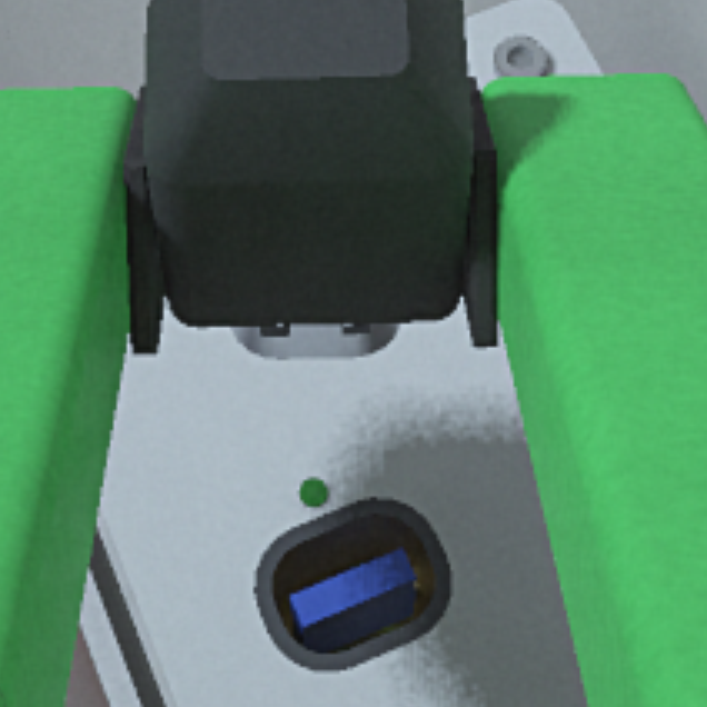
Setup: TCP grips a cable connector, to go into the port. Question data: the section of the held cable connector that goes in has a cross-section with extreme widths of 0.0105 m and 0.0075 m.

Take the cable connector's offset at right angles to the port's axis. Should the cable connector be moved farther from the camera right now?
No
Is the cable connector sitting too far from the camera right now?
Yes
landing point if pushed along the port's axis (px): (319, 469)
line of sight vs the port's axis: 18°
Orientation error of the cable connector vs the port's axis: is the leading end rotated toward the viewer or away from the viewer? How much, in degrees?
toward, 1°
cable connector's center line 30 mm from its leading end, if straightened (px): (309, 48)
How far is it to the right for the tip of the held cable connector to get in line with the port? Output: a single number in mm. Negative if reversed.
2.3
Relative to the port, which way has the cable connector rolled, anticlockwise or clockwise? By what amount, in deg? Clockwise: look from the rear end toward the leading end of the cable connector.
clockwise, 22°
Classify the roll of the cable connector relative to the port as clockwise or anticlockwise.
clockwise
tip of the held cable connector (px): (315, 301)
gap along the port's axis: 28.2 mm
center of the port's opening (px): (353, 583)
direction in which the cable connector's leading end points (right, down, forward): [0.04, 0.58, 0.81]
